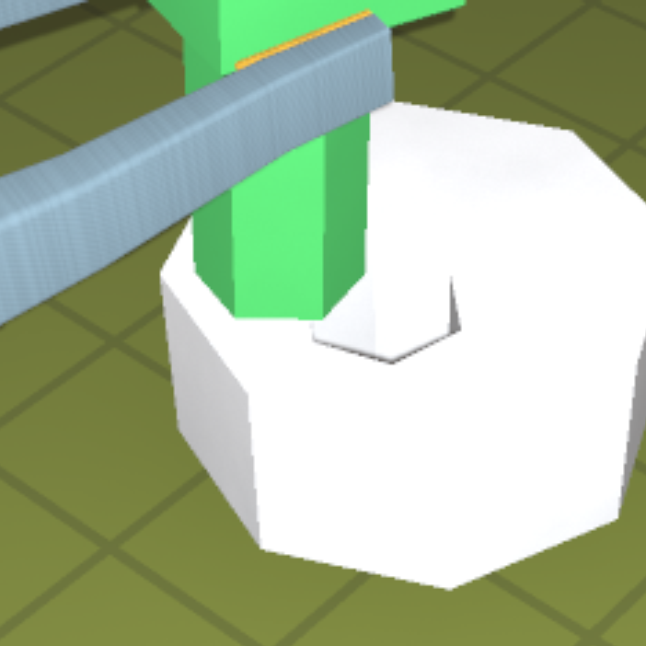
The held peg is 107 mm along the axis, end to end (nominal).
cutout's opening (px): (382, 307)
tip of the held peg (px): (279, 273)
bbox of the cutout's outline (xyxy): [306, 256, 460, 362]
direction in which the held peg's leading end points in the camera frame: [-0.03, 0.67, 0.74]
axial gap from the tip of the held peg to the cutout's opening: 11.9 mm
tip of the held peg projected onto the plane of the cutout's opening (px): (282, 312)
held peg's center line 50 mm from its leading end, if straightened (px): (268, 89)

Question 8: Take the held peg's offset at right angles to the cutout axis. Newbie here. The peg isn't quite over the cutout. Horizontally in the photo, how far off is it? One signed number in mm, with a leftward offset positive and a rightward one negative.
+24.1 mm

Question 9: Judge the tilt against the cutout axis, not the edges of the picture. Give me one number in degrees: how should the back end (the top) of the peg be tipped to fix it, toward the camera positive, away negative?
+2.5°

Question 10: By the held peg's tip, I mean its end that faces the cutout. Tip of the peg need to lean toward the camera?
No

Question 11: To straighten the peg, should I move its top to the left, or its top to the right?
Top to the left

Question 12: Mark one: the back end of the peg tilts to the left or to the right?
right
